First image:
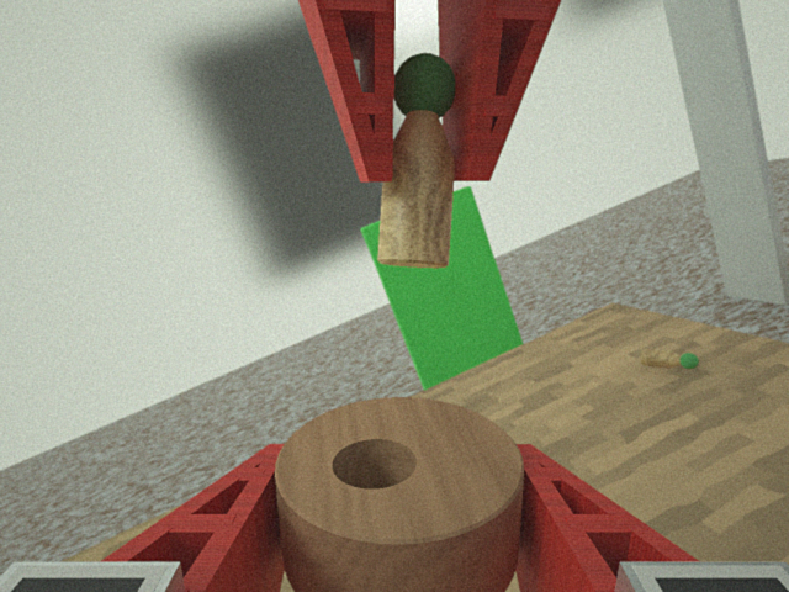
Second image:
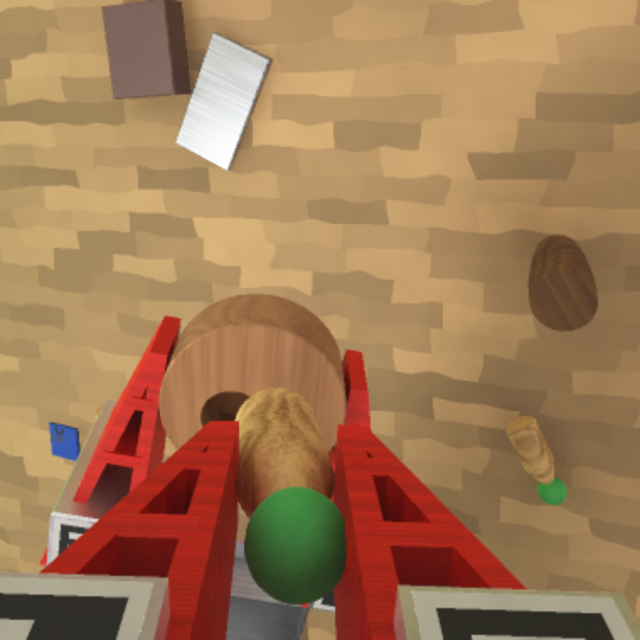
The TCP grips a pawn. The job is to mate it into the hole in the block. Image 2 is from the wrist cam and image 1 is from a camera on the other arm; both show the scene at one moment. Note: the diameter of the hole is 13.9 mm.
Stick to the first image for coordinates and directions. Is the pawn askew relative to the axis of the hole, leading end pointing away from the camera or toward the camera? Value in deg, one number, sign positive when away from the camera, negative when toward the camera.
-13

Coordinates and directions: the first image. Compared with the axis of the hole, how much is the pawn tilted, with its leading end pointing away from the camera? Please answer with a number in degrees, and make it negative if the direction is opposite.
-13

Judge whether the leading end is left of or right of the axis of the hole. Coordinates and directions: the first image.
Right

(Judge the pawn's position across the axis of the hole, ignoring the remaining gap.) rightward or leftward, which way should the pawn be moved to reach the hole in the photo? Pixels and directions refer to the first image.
leftward

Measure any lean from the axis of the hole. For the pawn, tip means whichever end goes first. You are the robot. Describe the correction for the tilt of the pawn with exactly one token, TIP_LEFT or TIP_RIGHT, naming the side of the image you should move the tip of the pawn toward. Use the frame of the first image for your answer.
TIP_RIGHT

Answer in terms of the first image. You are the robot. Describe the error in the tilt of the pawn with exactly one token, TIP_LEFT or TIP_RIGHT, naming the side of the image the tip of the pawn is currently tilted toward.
TIP_LEFT

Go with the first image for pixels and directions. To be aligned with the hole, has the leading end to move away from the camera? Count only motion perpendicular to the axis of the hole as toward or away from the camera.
No
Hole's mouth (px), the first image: (374, 461)
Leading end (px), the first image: (412, 265)
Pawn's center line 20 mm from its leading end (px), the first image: (419, 160)
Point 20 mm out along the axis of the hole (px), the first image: (371, 347)
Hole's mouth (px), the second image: (231, 418)
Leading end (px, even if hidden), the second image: (274, 426)
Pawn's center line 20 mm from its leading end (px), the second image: (286, 484)
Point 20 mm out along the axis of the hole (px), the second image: (220, 480)
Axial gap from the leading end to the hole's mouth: 29.1 mm
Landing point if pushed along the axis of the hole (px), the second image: (280, 343)
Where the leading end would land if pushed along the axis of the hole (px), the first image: (413, 403)

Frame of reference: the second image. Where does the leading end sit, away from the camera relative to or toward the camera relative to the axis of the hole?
Toward

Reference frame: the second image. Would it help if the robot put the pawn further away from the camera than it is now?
Yes
